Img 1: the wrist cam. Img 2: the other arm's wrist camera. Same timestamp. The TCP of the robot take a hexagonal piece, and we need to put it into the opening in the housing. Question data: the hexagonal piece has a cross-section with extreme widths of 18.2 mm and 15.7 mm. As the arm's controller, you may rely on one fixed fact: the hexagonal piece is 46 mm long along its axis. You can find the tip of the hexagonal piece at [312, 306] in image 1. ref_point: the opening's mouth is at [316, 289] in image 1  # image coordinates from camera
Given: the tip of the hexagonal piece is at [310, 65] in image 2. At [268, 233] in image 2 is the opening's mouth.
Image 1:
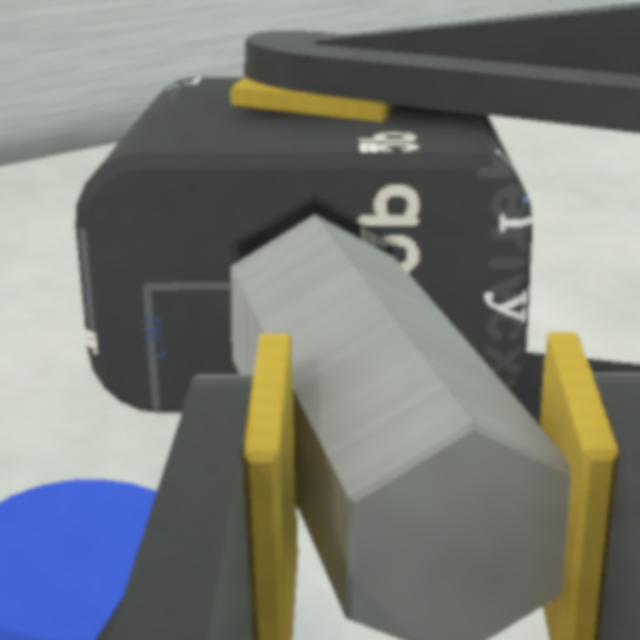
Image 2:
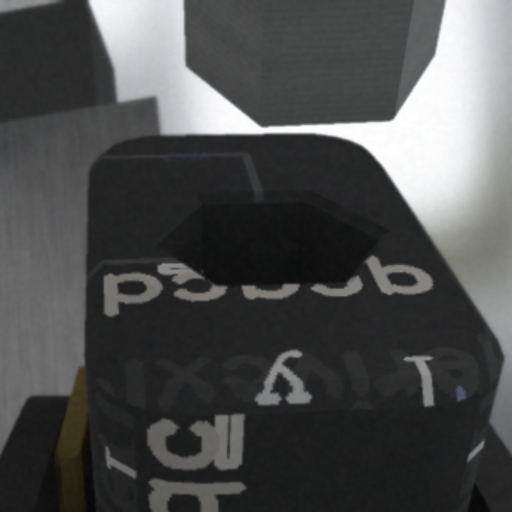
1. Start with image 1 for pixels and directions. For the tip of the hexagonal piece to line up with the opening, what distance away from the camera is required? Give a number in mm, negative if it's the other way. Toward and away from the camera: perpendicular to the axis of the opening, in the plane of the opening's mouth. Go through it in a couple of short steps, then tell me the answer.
Image 1: tip at [312, 306], opening at [316, 289]
Image 2: tip at [310, 65], opening at [268, 233]
Let g be the gap along the axis, d the offset away from image 1's camera, and s the offset to the right in image 1
s ≈ -0.2 mm
In image 1 it looks 1.7 mm out along the axis: 0.3 g + 0.95 d = 1.7
In image 2 it looks 12.0 mm out along the axis: 0.91 g - 0.02 d - 0.41 s = 12.0
Solving: g = 13.0 mm, d = -2.3 mm
Answer: +2.3
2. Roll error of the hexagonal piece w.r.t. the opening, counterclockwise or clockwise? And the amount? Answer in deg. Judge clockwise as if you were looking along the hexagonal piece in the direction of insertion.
Clockwise, 2°
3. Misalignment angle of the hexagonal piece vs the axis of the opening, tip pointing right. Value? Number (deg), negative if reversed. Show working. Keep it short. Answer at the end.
Tip at [312, 306]
30 mm back along its center line: [399, 444]
If it were straight, that would be at [300, 433]
The difference has a component of 99.6 px right
At about 13.26 px/mm, that's 99.6 / 13.26 = 7.5 mm
Its rear end leans asin(7.5 / 30) = 14° that way, so its tip points left
Answer: -14
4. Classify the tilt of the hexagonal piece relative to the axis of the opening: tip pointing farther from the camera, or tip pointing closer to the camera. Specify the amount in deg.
Closer, 1°
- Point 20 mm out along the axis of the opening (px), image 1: [309, 355]
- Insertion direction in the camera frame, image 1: [-0.01, -0.41, 0.91]
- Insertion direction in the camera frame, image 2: [-0.01, 0.79, 0.61]
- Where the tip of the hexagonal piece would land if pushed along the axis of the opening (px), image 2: [297, 233]
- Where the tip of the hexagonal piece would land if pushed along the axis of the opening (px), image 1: [316, 267]
